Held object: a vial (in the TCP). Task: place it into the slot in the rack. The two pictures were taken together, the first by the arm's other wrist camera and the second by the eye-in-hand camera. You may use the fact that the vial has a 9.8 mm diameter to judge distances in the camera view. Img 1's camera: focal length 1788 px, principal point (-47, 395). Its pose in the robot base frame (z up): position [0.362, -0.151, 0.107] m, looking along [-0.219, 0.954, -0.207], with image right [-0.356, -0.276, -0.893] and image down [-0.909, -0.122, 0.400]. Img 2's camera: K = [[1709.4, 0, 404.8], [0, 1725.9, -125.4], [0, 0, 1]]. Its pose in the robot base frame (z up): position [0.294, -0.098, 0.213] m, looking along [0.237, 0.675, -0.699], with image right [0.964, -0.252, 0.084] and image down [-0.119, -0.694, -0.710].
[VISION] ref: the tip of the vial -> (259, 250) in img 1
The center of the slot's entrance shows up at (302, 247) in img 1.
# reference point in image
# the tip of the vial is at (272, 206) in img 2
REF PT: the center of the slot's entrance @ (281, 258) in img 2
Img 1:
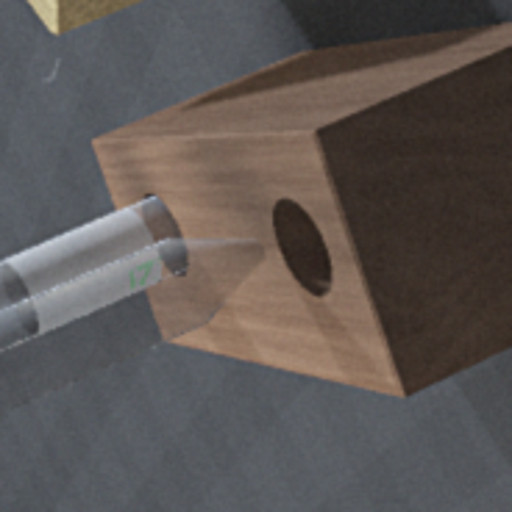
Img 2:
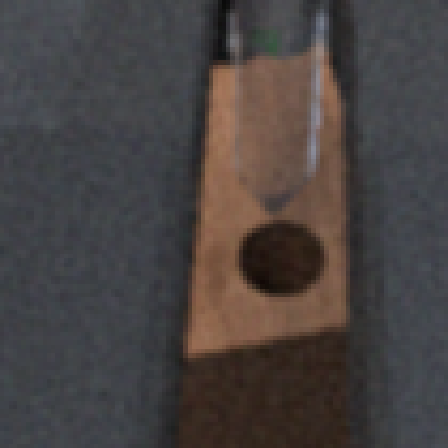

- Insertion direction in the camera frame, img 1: [0.89, -0.40, 0.21]

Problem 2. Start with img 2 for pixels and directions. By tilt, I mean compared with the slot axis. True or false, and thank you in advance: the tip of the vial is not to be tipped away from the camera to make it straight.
False
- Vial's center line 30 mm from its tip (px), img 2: (278, 44)
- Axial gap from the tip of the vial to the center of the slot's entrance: 2 mm
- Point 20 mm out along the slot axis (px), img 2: (287, 160)
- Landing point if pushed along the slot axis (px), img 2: (272, 214)
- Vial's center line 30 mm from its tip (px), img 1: (3, 361)

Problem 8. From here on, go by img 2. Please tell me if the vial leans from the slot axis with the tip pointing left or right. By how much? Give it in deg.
Right, 1 degree
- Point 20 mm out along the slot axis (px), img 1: (130, 324)
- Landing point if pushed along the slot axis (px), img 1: (273, 243)

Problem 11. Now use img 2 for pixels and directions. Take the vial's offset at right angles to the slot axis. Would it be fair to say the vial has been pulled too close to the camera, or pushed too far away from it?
pushed

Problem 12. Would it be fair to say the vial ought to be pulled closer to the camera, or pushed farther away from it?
pulled
